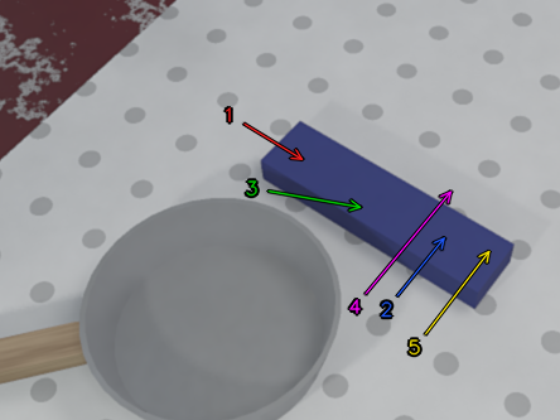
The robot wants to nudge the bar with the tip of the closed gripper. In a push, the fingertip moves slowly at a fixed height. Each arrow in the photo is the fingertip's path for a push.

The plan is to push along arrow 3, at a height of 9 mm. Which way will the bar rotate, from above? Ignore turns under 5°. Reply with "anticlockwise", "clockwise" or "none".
clockwise
